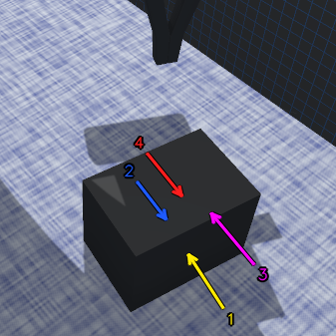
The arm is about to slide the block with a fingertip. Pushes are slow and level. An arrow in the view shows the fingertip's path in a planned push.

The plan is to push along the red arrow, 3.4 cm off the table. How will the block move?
It slides, and turns clockwise by about 20° (seen from above).
